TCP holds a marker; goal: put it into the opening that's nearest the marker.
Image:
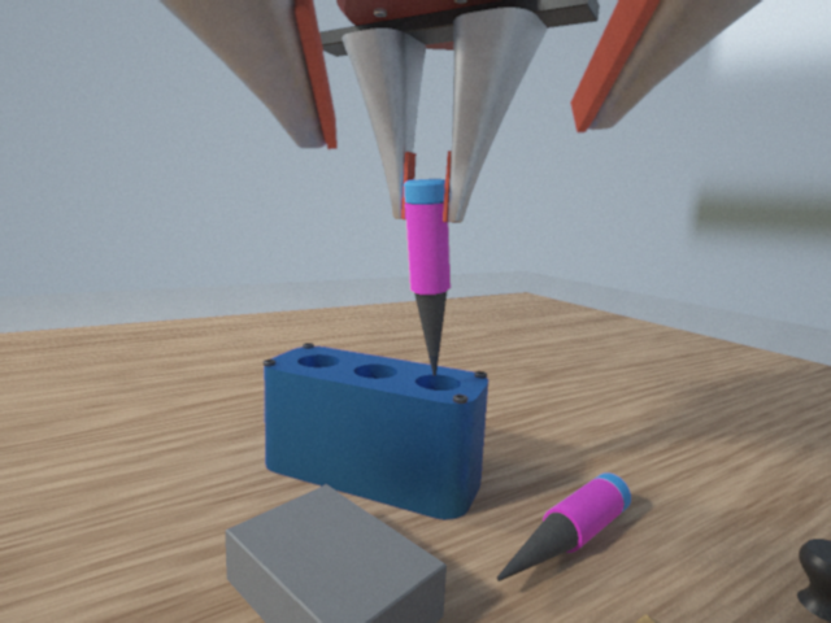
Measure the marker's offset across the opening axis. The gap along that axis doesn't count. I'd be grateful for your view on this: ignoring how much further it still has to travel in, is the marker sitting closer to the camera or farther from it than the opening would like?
closer
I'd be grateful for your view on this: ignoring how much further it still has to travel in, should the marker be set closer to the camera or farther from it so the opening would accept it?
farther
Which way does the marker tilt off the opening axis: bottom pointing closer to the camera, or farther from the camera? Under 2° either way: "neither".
farther
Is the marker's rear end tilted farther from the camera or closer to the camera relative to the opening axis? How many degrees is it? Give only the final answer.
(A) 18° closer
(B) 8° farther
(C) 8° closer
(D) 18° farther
C
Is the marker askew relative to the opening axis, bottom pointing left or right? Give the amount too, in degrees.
5° right
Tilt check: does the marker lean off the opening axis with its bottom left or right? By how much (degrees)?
5° right
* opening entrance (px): (438, 382)
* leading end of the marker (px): (434, 374)
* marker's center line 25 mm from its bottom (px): (432, 324)
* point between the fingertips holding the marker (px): (426, 221)
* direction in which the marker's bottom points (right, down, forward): [0.06, 0.95, 0.32]
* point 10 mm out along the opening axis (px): (439, 362)
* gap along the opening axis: 0.48 cm
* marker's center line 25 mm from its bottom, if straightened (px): (437, 322)
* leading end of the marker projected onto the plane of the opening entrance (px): (434, 384)
